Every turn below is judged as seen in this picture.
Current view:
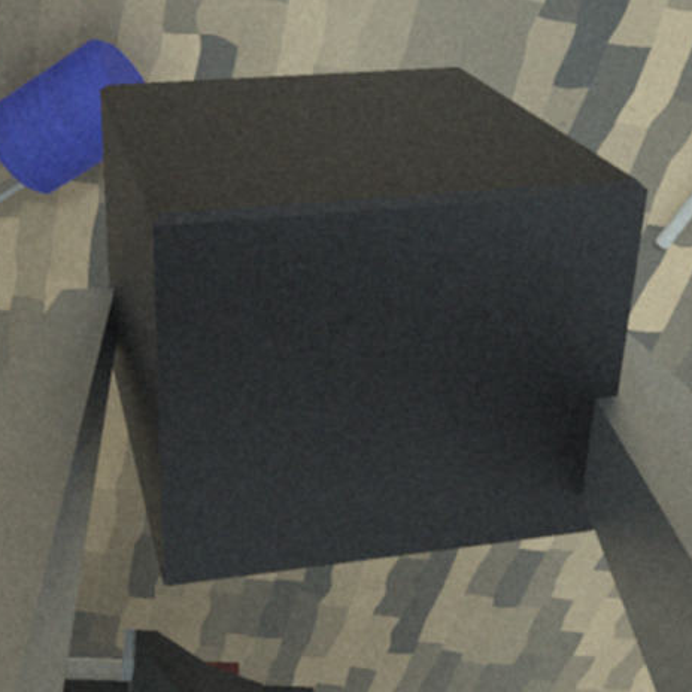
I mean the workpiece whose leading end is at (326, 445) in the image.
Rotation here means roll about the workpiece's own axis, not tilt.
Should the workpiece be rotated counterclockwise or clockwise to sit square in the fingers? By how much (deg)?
12° clockwise
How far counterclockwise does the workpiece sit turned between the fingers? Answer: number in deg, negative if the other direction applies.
12
